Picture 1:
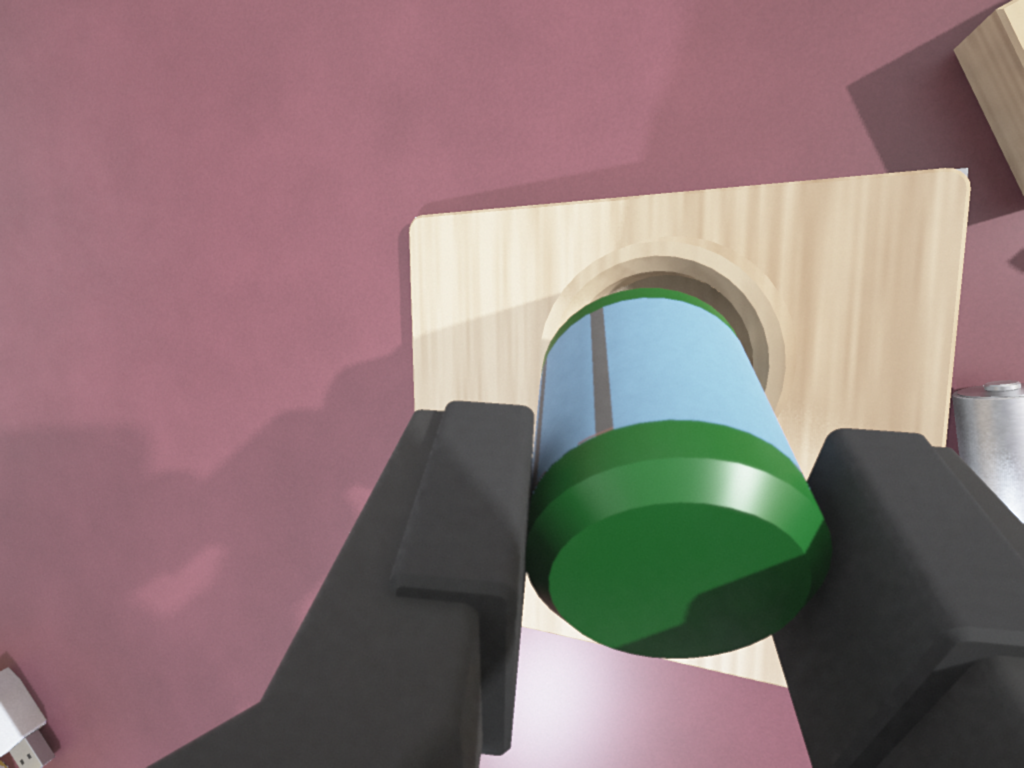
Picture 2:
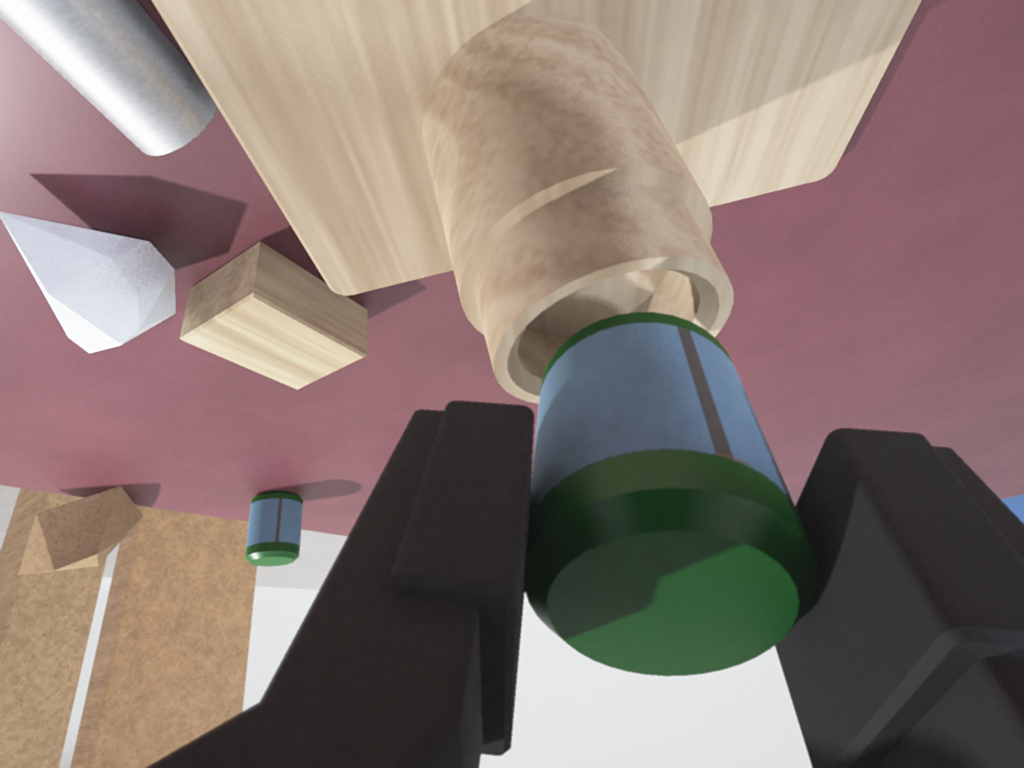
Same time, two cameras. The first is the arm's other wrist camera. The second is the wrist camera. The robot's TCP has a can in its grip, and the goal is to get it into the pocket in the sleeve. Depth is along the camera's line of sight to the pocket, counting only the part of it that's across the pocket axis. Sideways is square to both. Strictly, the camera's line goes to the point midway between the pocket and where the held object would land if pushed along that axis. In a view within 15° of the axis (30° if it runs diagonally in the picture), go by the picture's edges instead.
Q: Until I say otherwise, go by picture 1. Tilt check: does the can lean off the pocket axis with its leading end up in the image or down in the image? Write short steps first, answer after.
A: Leading end at [637, 368]
20 mm back along its center line: [658, 493]
If it were straight, that would be at [595, 390]
The difference has a component of 104.2 px down in the image
At about 11.38 px/mm, that's 104.2 / 11.38 = 9.2 mm
Its rear end leans asin(9.2 / 20) = 27° that way, so its leading end points up in the image
Answer: Up

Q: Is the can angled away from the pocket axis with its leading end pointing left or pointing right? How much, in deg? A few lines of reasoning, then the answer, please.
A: Leading end at [637, 368]
20 mm back along its center line: [658, 493]
If it were straight, that would be at [595, 390]
The difference has a component of 59.9 px right
At about 11.72 px/mm, that's 59.9 / 11.72 = 5.1 mm
Its rear end leans asin(5.1 / 20) = 15° that way, so its leading end points left
Answer: Left, 15°

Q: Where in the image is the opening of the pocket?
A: [651, 364]

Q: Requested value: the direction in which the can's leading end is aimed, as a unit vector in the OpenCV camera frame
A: [0.10, -0.57, 0.82]

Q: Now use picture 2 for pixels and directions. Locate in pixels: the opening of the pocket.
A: [612, 344]

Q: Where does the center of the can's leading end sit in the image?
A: [634, 388]

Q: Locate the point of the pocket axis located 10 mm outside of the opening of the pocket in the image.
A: [639, 413]

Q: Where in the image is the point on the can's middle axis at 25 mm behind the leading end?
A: [660, 560]

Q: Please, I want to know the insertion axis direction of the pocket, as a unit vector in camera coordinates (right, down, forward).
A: [-0.22, -0.85, 0.48]

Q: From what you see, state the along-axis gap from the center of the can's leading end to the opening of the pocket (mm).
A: 6.7 mm

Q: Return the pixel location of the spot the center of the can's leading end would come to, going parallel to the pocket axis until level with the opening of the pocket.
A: [617, 343]

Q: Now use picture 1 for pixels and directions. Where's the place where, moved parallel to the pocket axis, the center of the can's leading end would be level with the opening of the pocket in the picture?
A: [647, 364]
